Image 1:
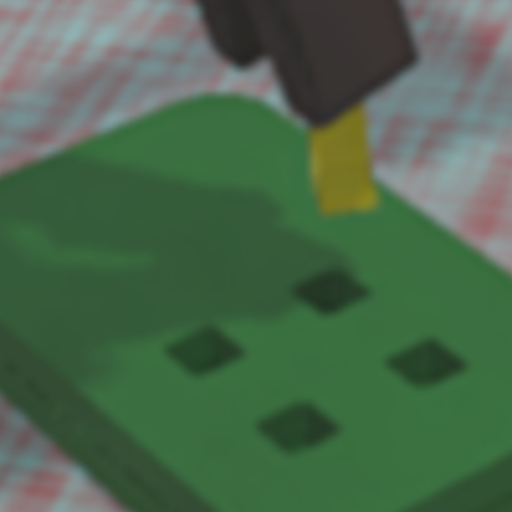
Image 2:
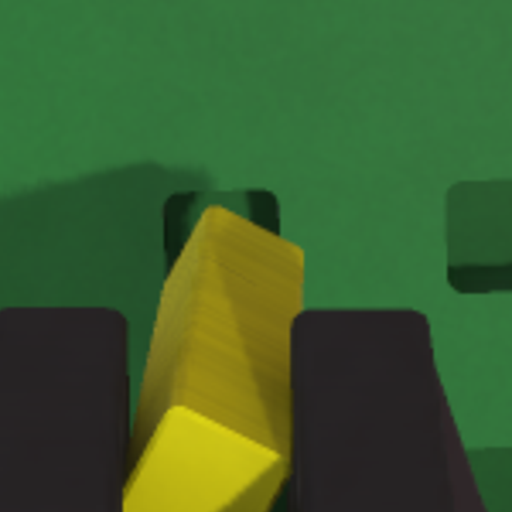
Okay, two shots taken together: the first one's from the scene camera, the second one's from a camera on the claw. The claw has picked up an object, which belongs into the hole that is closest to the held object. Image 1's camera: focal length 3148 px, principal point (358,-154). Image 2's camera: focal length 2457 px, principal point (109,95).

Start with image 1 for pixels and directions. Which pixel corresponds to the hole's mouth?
(330,291)

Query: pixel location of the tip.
(345,197)

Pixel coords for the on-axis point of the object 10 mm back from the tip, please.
(338,136)

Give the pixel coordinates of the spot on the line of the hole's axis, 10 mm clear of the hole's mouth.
(328,232)

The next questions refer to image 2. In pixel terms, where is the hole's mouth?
(222,246)

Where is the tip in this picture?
(233,271)

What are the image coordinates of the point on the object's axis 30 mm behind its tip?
(209,439)

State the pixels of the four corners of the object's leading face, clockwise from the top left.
(209,199), (309,250), (257,342), (159,292)

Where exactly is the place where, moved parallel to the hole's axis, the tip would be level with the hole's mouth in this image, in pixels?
(233,214)

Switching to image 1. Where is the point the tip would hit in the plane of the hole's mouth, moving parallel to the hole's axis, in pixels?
(349,287)

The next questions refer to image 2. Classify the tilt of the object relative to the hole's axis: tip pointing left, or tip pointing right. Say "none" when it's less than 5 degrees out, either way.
none

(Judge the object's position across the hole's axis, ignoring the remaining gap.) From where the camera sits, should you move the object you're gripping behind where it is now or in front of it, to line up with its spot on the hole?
Behind

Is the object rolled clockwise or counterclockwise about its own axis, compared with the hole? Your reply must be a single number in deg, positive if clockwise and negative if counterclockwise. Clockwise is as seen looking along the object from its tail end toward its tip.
+30

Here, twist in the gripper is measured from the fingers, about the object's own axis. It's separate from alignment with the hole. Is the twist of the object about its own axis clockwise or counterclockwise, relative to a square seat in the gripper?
clockwise

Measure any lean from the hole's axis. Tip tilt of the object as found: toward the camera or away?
As found, the tip is tilted 3° toward the camera.

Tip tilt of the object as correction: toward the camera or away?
As correction, the tip should be tilted 3° away from the camera.

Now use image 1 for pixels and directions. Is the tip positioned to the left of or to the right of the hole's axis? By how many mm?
right, 2.7 mm

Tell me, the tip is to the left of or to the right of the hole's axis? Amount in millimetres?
right, 2.7 mm
